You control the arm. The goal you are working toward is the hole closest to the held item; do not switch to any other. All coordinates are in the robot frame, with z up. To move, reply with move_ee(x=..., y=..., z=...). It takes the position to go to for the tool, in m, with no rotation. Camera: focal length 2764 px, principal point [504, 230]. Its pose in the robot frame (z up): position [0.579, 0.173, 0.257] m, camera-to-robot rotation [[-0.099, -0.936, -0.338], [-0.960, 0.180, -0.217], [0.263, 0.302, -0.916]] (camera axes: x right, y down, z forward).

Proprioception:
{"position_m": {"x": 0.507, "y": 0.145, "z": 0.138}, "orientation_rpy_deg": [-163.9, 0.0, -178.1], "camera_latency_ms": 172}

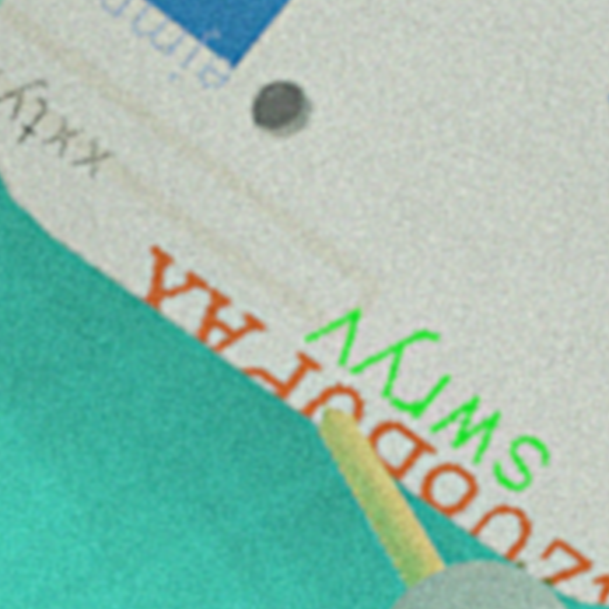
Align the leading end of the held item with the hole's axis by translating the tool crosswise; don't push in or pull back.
move_ee(x=0.512, y=0.137, z=0.138)
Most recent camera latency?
172 ms
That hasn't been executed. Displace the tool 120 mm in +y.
move_ee(x=0.507, y=0.265, z=0.138)
